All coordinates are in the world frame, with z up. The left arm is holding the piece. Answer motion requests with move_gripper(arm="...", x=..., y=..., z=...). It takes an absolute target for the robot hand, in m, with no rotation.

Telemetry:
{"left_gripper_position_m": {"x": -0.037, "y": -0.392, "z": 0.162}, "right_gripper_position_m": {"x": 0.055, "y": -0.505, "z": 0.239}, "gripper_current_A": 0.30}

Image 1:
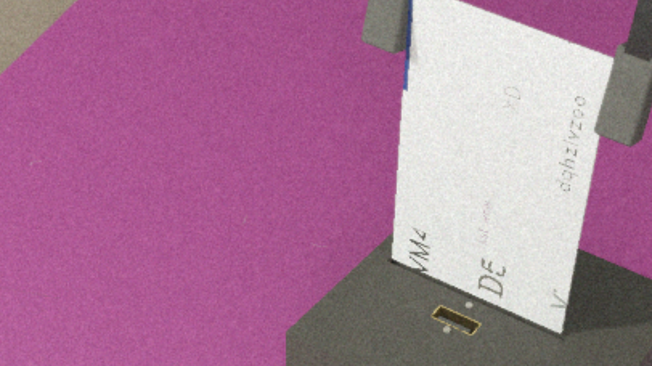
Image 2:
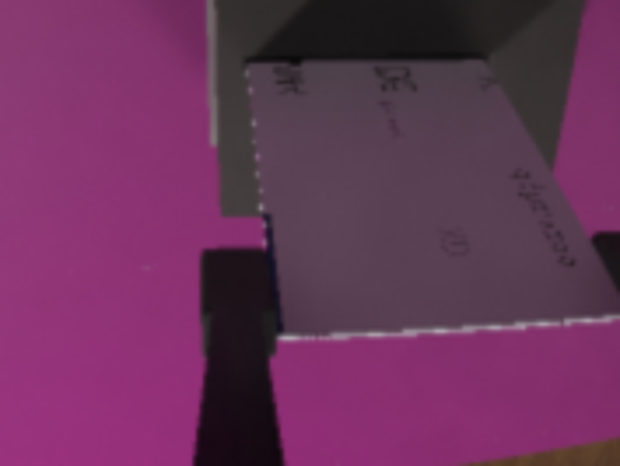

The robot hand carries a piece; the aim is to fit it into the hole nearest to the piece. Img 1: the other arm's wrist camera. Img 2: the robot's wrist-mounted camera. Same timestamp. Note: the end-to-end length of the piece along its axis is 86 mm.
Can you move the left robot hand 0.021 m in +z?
move_gripper(arm="left", x=-0.037, y=-0.392, z=0.183)
